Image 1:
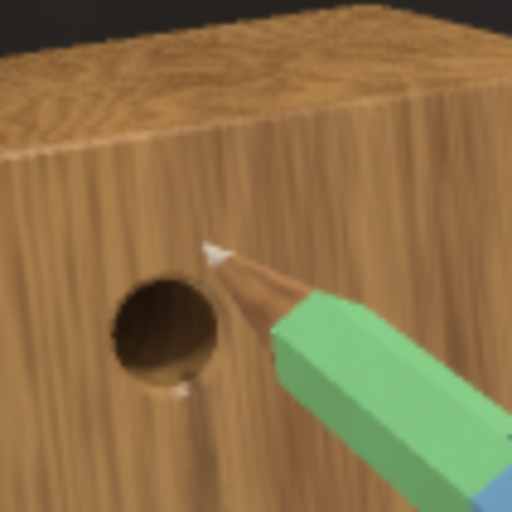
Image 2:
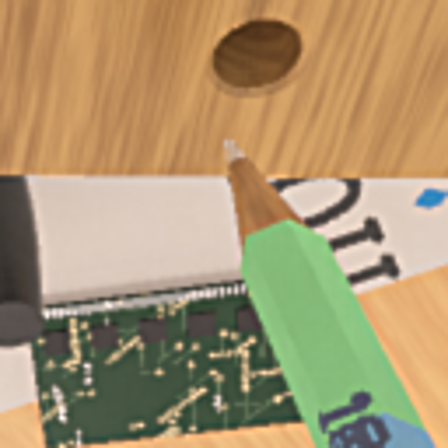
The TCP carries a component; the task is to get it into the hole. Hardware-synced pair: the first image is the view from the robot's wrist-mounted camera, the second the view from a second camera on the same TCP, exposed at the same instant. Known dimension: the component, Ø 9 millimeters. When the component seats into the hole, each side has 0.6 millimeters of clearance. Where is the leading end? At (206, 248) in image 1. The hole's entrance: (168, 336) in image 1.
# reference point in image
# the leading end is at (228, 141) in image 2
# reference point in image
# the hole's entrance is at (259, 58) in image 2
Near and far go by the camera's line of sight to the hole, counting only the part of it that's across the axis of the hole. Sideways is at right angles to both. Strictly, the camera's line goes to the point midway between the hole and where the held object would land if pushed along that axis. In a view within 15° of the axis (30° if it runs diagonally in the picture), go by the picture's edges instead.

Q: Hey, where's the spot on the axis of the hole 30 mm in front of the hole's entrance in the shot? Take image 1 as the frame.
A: (314, 456)
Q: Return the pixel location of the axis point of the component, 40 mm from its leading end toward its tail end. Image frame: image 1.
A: (459, 458)
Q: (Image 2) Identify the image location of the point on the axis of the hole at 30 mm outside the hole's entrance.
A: (349, 240)
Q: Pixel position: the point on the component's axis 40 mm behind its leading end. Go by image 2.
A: (343, 384)
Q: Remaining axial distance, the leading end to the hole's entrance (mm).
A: 4 mm
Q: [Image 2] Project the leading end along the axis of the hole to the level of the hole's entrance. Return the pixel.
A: (218, 118)
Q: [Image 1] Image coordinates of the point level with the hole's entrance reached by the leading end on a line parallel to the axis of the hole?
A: (187, 236)
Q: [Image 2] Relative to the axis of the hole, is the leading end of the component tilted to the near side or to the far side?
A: Far side
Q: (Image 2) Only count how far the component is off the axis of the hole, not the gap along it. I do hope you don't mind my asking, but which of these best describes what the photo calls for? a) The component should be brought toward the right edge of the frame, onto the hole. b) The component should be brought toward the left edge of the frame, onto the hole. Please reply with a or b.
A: a
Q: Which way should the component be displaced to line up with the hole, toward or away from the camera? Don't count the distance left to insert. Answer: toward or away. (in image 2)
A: toward
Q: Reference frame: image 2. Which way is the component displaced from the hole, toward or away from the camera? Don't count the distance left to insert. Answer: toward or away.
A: away
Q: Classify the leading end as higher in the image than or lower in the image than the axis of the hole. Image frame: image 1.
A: Higher
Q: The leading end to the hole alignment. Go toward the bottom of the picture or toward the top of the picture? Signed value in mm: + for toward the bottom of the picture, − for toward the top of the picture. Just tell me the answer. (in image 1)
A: 9
